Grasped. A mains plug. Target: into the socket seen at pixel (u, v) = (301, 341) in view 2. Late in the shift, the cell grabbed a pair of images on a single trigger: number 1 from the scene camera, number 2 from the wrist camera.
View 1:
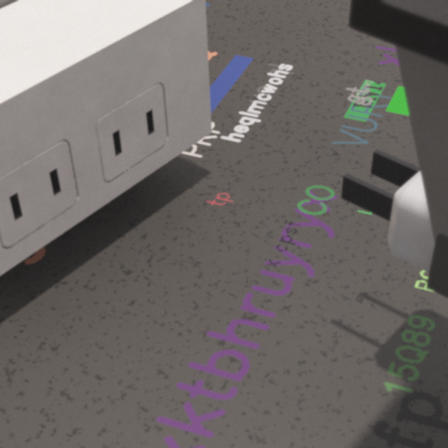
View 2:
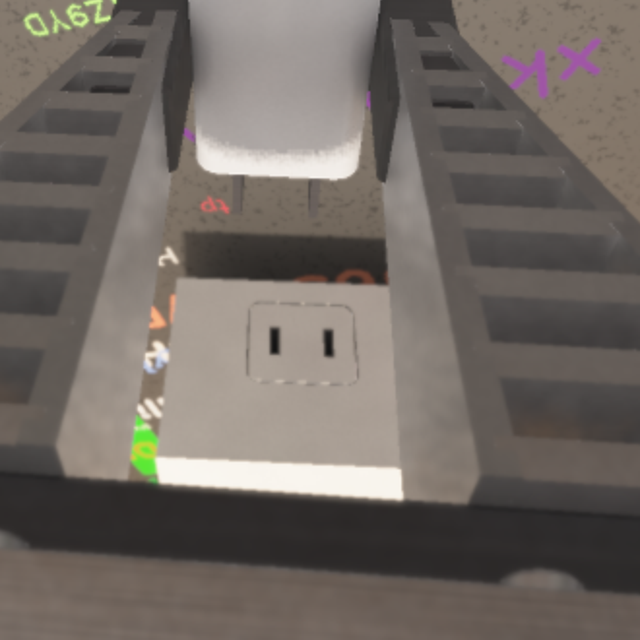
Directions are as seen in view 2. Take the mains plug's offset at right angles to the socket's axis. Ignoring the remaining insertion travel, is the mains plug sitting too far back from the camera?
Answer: No.
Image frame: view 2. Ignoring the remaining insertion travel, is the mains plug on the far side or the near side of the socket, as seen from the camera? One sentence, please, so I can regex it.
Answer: It is on the near side.
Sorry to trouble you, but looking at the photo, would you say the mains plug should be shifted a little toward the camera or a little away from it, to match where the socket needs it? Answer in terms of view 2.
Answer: away
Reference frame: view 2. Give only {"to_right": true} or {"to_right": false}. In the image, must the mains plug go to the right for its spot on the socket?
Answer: {"to_right": true}
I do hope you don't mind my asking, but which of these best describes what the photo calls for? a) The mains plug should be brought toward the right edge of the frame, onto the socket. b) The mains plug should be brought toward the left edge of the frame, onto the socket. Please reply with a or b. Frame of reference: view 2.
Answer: a
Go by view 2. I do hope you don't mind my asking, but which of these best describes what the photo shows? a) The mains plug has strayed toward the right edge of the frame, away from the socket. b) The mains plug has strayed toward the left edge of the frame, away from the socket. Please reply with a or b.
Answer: b
